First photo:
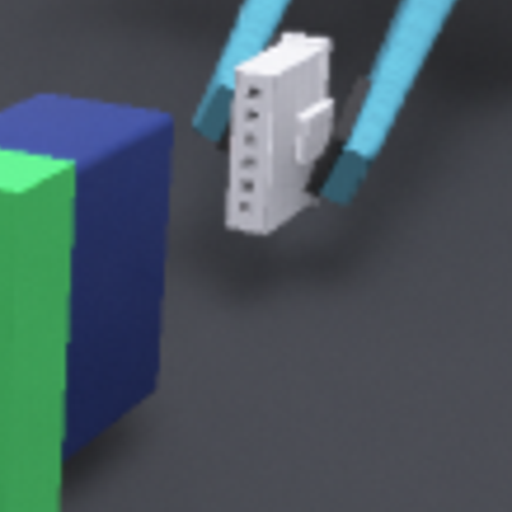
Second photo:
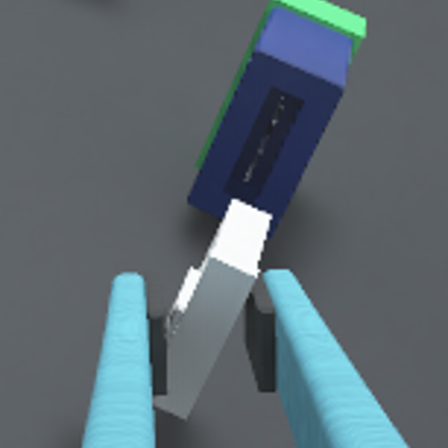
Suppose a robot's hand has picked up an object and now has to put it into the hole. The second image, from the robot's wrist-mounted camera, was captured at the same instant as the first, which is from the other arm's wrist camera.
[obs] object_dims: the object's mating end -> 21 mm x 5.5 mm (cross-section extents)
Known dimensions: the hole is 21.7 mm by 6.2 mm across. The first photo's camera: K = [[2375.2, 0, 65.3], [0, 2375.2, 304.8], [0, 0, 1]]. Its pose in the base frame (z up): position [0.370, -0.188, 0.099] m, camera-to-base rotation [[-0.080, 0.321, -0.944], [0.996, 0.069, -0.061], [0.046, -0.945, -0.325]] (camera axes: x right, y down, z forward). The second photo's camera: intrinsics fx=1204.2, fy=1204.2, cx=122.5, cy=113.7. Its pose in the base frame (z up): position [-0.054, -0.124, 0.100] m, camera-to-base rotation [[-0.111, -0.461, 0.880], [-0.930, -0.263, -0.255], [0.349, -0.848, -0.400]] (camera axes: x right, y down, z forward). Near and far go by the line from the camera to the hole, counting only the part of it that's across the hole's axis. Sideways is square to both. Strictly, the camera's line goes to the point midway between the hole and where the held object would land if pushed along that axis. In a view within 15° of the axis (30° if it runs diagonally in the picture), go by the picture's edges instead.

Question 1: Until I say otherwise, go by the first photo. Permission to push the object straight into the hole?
Yes. It's lined up and straight, so guide it straight in.

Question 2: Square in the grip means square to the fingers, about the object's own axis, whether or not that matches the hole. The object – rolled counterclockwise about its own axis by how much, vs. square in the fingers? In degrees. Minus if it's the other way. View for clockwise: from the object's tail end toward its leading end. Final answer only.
-23.0
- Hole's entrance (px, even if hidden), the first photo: [97, 244]
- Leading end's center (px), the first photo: [249, 152]
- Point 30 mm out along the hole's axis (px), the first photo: [202, 180]
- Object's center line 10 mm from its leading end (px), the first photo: [278, 135]
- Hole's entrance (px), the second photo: [262, 147]
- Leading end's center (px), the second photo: [222, 269]
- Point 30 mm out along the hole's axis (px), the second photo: [238, 220]
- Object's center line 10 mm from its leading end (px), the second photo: [210, 304]
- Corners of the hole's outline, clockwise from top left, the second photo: [271, 85], [305, 100], [254, 206], [222, 191]
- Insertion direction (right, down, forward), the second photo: [0.23, -0.34, 0.91]
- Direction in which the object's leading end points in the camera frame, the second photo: [0.23, -0.33, 0.92]
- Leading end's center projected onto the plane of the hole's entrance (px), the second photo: [262, 147]
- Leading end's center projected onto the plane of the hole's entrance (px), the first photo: [97, 244]
